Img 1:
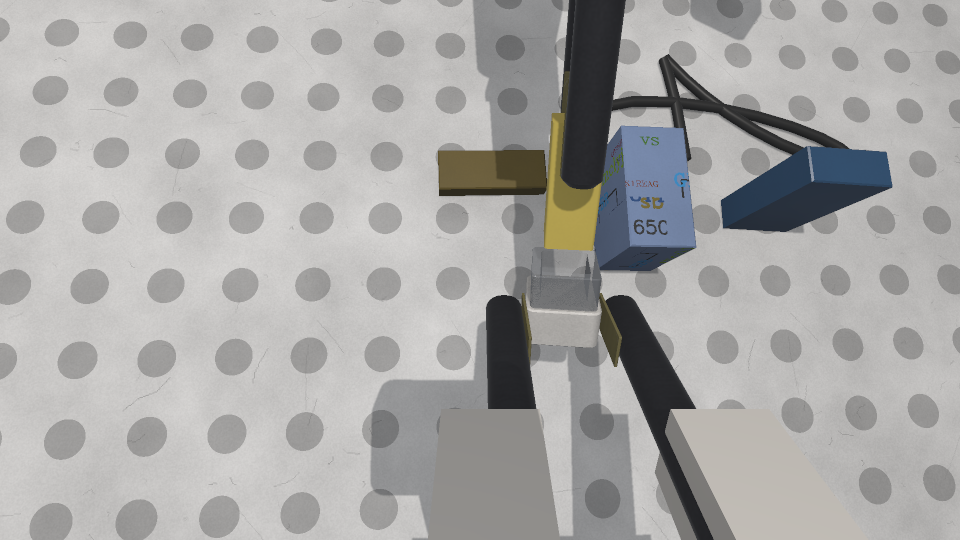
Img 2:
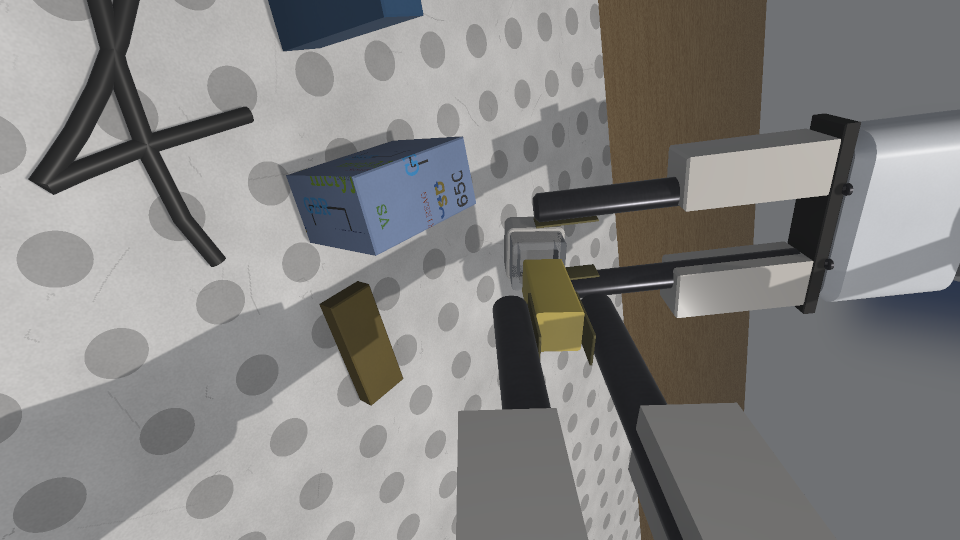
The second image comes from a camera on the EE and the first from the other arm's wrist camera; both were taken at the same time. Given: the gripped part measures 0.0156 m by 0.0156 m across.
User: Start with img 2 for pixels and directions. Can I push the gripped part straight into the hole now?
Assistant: Yes. It's lined up and straight, so slide it straight in.
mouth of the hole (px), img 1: [565, 261]
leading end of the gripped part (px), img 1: [567, 239]
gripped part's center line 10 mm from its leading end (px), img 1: [570, 211]
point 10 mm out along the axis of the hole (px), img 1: [567, 235]
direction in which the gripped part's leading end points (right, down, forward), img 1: [0.00, 0.88, 0.48]
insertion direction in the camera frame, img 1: [0.00, 0.88, 0.48]
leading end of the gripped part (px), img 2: [541, 276]
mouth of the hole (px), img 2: [538, 267]
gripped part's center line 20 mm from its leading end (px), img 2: [549, 302]
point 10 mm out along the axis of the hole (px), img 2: [542, 278]
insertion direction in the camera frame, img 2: [-0.03, -0.46, 0.89]
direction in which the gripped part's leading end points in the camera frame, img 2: [-0.03, -0.46, 0.89]
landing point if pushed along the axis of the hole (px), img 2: [538, 267]
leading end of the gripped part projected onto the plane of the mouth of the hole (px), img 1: [565, 261]
